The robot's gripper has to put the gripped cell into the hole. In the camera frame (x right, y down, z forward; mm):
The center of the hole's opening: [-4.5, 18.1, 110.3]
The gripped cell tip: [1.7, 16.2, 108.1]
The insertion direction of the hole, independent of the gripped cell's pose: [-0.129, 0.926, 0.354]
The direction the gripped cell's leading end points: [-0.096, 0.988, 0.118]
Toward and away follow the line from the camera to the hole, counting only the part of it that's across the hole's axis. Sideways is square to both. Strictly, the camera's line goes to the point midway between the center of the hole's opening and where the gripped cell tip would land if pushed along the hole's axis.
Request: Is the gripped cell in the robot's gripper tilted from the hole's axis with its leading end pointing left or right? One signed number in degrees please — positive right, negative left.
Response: 2
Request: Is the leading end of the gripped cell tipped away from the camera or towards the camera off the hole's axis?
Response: towards
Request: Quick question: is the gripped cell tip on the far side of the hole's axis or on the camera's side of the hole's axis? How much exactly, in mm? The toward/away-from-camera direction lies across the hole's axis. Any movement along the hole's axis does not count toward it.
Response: camera's side, 1.0 mm
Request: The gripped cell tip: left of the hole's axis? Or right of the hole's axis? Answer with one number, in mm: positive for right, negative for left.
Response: 5.9
